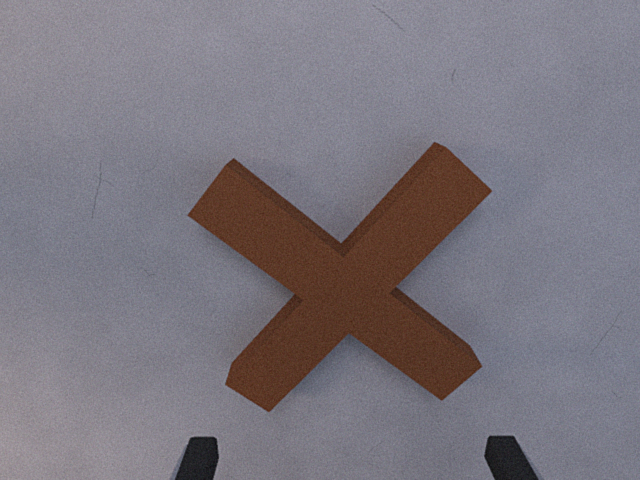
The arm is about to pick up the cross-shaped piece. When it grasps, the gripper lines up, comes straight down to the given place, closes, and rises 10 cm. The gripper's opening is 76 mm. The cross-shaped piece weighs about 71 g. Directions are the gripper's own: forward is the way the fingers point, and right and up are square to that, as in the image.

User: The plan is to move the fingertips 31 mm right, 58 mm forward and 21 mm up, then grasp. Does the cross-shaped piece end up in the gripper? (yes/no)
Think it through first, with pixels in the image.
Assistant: Open fingertips: (324, 288) and (513, 287)
Their height above the table: 7 mm
Way in: a finger hits the cross-shaped piece at (306, 304).
Answer: no

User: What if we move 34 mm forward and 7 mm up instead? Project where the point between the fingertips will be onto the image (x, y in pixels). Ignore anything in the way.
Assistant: (344, 352)
